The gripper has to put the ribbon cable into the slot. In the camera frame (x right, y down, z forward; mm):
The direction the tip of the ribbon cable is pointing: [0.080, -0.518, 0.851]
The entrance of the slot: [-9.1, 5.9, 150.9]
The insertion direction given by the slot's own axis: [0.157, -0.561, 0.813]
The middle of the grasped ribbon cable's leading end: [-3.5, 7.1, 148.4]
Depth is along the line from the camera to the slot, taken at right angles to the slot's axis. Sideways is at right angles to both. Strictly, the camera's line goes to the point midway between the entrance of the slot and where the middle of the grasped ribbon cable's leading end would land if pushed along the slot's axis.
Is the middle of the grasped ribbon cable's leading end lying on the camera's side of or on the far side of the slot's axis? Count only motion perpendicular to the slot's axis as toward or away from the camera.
Camera's side
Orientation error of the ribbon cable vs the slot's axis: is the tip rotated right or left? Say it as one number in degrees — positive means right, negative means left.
-3
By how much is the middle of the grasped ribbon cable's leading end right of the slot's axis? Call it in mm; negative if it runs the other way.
6
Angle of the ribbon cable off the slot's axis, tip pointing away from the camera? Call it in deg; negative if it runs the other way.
4
